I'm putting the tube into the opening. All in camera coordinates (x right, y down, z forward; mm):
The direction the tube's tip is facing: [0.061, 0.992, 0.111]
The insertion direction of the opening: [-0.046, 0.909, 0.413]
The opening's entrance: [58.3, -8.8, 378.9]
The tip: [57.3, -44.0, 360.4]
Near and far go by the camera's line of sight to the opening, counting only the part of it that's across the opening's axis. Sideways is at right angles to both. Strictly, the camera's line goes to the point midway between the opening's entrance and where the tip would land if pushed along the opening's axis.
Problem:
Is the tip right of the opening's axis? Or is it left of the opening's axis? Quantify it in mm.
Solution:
2 mm left

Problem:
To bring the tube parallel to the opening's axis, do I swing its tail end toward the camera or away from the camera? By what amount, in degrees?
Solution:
17° toward

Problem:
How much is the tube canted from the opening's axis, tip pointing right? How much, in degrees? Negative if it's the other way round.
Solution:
9

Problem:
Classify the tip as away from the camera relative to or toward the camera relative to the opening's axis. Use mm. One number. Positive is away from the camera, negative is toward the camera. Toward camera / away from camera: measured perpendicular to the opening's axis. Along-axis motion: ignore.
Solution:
-3
